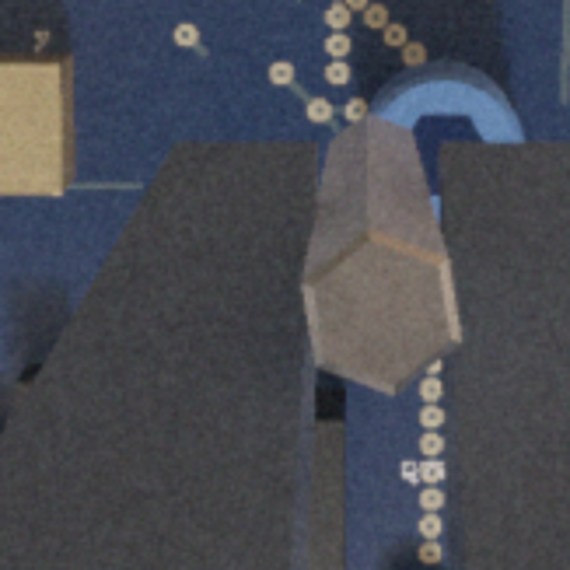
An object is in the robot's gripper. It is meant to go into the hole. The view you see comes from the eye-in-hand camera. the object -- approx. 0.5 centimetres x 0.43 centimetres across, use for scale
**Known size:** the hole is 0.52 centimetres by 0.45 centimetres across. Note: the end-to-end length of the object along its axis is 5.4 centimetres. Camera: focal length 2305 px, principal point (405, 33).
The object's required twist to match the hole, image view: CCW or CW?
CCW
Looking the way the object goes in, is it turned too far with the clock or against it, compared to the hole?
With it
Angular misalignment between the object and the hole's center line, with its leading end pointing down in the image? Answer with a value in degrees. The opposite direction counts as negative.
4
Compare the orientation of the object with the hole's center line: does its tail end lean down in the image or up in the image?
Up
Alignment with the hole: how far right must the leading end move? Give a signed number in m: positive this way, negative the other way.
0.004
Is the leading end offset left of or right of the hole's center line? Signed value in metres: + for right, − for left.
-0.004
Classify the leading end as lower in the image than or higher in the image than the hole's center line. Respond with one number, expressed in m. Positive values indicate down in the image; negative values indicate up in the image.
-0.001
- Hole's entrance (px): (444, 154)
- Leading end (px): (374, 158)
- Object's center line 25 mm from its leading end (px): (376, 208)
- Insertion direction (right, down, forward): [-0.01, -0.09, 1.00]
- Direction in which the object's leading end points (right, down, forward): [-0.02, -0.03, 1.00]
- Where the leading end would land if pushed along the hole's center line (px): (374, 145)
